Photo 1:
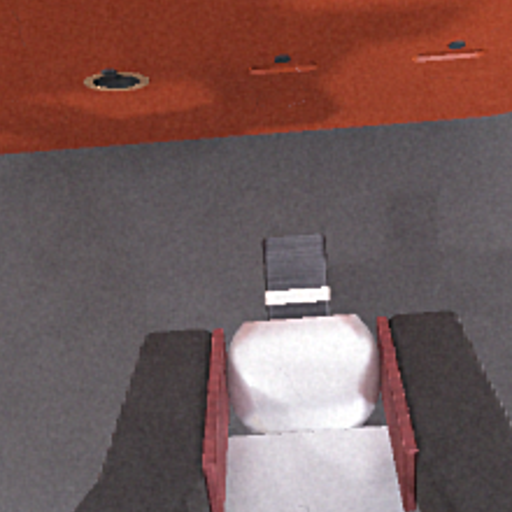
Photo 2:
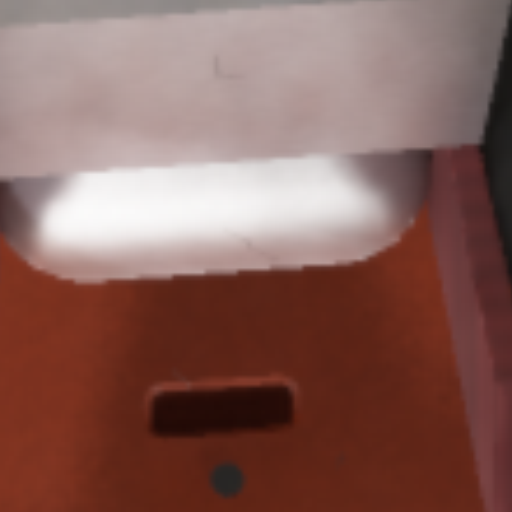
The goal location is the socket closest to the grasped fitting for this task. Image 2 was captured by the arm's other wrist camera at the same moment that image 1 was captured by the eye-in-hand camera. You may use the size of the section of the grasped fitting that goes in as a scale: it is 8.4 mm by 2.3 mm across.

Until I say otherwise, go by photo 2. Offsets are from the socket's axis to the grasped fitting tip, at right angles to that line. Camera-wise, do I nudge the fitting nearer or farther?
nearer
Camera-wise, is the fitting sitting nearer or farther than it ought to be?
farther
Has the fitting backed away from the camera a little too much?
Yes
